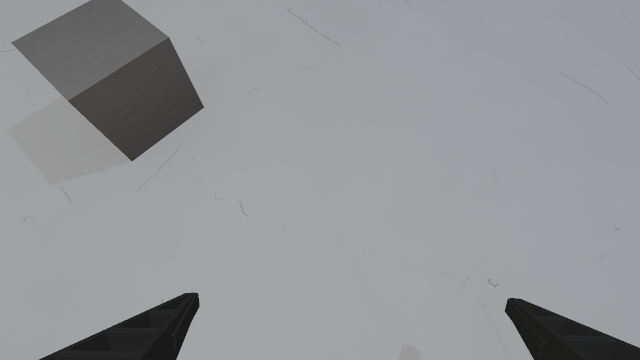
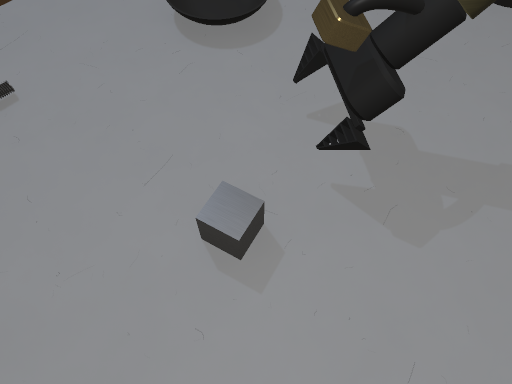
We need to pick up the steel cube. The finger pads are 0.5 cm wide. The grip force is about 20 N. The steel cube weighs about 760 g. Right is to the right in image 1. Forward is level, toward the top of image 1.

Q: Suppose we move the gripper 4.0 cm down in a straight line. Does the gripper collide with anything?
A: Yes
